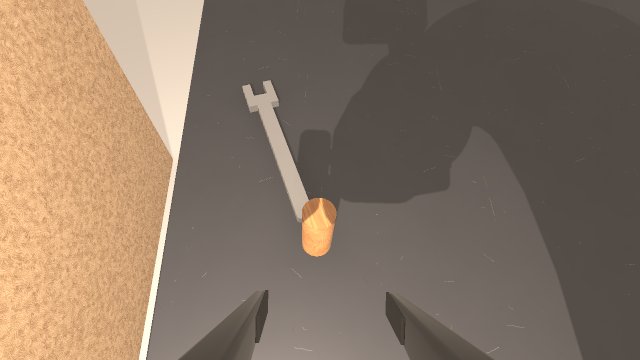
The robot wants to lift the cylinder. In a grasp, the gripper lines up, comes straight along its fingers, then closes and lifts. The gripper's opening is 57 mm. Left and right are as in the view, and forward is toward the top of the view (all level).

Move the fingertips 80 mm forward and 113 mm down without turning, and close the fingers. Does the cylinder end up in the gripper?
No.

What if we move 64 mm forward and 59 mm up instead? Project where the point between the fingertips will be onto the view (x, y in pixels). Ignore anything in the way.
[333, 118]

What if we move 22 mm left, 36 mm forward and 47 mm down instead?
[289, 261]

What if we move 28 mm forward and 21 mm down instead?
[324, 261]

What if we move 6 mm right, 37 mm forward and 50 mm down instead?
[330, 261]

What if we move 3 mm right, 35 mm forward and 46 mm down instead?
[327, 262]
